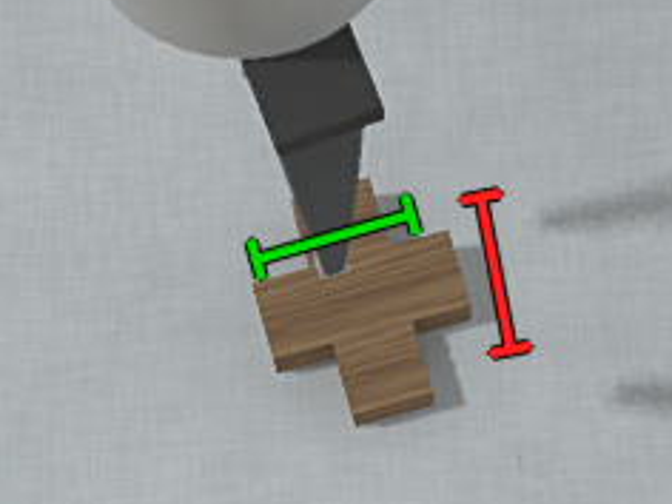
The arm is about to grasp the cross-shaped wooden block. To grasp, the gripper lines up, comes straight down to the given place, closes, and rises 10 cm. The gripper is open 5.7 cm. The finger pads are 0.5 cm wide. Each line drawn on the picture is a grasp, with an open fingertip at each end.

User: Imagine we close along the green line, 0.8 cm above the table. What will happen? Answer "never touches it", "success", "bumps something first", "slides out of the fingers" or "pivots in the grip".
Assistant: success
